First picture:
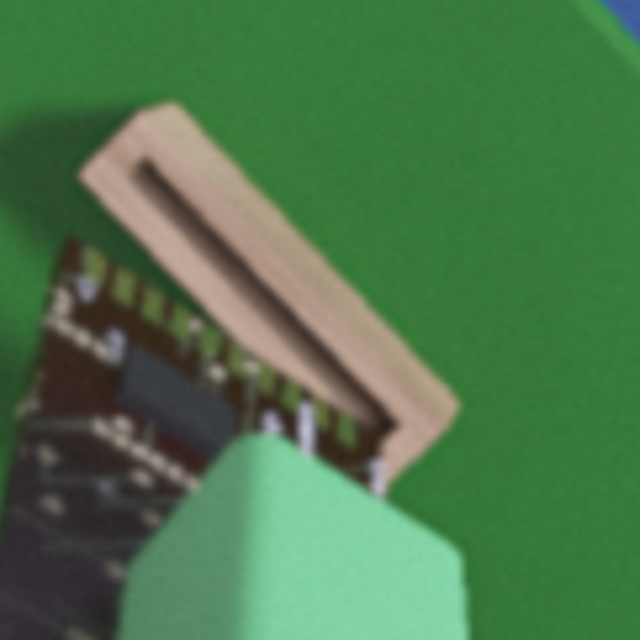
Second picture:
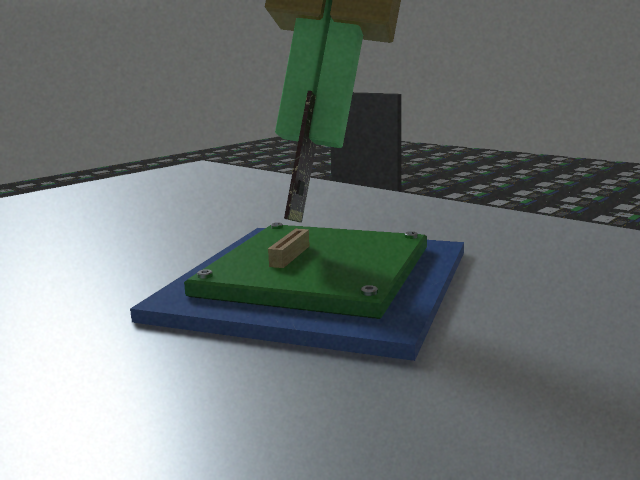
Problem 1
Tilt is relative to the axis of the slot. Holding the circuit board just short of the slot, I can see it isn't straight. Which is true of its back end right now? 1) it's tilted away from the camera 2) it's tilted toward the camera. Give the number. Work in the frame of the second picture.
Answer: 1
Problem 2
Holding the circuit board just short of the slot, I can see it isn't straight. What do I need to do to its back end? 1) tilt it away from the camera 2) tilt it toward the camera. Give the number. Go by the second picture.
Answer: 2
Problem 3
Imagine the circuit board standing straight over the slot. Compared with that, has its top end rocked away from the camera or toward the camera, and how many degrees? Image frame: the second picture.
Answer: Away from the camera, 16 degrees.
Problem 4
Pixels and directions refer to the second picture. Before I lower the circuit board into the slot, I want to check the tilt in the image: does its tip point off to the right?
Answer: No
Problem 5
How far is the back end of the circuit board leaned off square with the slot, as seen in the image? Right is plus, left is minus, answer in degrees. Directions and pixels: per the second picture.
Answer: 13°
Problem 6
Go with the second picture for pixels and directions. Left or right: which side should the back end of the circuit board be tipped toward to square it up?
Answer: Left
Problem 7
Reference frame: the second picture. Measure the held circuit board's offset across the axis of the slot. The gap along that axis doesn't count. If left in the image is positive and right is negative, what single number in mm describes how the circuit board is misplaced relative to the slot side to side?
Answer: -1.9 mm
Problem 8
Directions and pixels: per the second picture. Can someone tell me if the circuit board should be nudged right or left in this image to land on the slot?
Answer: It should be nudged left.
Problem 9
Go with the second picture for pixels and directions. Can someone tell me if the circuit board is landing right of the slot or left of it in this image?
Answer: It's landing right of it.
